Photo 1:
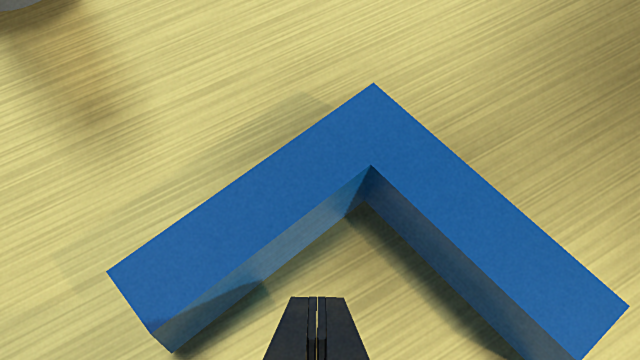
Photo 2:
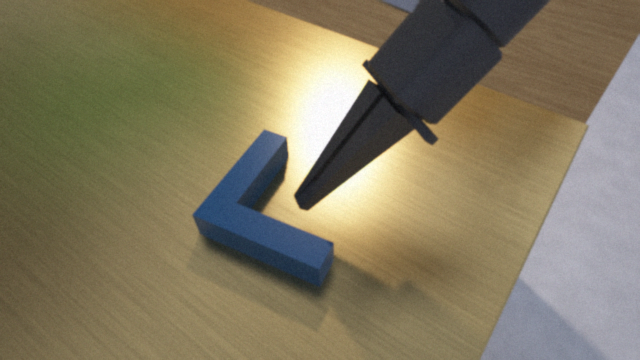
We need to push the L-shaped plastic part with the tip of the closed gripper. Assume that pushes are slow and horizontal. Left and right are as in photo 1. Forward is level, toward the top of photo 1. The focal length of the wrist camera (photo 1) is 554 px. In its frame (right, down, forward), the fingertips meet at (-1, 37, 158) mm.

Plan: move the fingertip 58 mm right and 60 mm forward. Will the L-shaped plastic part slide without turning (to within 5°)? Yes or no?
No

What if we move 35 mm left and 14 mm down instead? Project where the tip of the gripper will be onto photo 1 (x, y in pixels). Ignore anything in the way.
(202, 320)

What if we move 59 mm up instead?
(318, 221)
